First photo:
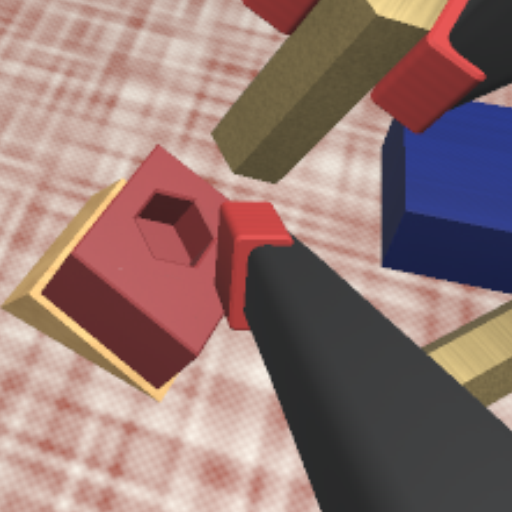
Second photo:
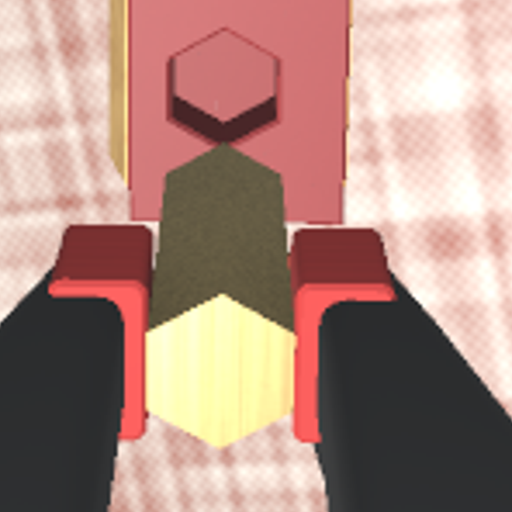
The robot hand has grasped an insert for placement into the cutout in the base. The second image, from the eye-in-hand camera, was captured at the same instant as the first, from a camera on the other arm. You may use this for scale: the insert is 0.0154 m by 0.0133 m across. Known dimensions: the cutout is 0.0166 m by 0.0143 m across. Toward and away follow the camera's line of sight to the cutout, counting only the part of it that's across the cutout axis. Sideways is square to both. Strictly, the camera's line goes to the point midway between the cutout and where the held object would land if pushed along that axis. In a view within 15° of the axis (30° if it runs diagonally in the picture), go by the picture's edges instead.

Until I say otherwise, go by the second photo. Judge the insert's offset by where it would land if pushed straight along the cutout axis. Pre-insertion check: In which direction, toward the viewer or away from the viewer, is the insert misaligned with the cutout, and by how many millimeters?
Away from the viewer, 2.9 mm
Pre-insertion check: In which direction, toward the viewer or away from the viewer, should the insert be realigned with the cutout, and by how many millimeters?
Toward the viewer, 2.9 mm
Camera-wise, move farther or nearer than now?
Nearer
